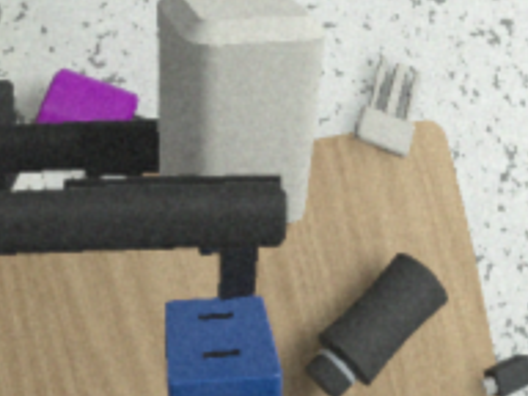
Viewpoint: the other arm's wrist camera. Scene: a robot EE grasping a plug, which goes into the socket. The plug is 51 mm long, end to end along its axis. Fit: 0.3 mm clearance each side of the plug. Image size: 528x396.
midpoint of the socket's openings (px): (218, 334)
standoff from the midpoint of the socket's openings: 11.8 mm
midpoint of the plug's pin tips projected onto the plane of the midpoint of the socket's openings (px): (227, 329)
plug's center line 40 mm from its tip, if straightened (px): (218, 51)
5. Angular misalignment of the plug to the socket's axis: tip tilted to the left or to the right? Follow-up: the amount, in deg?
left, 3 deg
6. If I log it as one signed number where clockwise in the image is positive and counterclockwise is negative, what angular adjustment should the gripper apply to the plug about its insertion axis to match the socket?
12°
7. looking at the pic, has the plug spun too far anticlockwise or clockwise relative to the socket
anticlockwise
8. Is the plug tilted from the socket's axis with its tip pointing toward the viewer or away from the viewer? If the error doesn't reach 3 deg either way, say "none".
away
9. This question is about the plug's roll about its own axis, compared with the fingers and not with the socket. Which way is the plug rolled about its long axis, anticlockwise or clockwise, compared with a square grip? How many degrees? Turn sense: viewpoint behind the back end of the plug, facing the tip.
anticlockwise, 12 deg
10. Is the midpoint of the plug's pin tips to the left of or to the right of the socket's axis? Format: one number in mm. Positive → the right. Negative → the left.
1.6
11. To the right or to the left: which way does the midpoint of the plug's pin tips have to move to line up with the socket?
left
